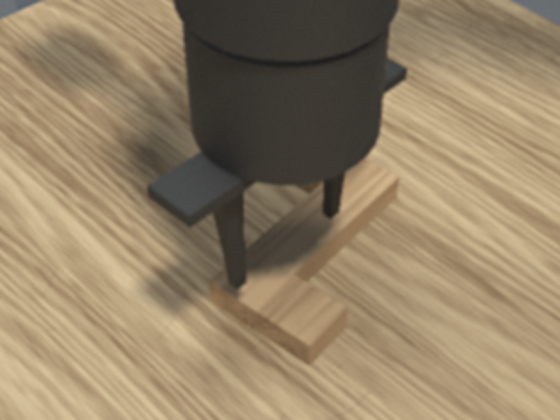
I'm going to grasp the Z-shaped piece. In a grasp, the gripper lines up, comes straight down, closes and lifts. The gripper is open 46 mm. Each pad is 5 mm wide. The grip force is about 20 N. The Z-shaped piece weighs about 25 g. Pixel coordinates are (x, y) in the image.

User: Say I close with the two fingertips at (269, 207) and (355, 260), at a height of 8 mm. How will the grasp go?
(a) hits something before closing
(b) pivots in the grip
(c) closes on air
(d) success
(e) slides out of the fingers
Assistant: d
